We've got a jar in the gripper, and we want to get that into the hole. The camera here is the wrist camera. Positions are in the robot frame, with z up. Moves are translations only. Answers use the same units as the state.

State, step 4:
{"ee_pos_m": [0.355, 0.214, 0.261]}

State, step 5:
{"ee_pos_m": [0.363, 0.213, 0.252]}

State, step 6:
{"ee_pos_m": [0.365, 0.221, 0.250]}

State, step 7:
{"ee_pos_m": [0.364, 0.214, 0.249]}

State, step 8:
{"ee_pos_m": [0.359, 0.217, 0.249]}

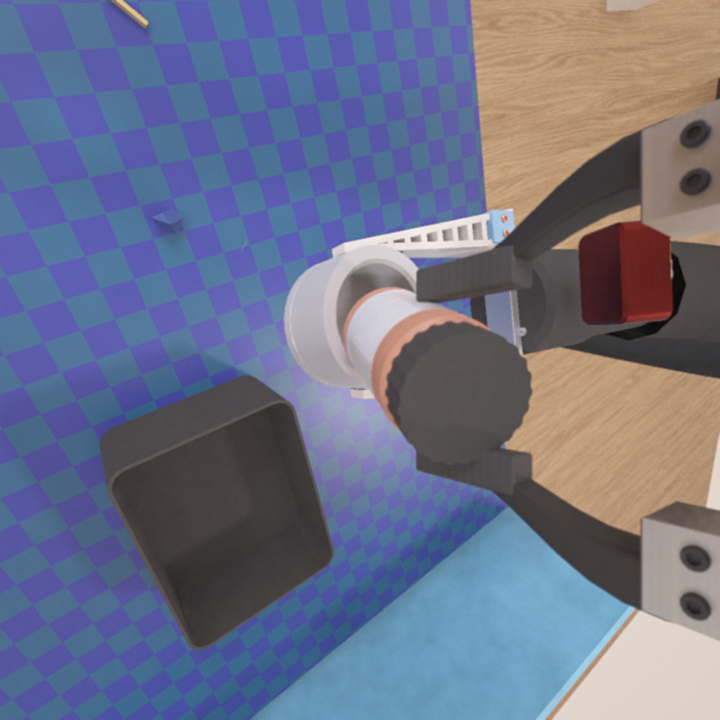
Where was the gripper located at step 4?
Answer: [0.355, 0.214, 0.261]
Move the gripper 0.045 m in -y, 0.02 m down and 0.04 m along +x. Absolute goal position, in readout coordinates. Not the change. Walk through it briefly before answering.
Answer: Now at [0.359, 0.217, 0.249]
Move by [0.040, -0.045, -0.020]
x: 0.359 + 0.040 = 0.399
y: 0.217 - 0.045 = 0.172
z: 0.249 - 0.020 = 0.229
Final answer: [0.399, 0.172, 0.229]
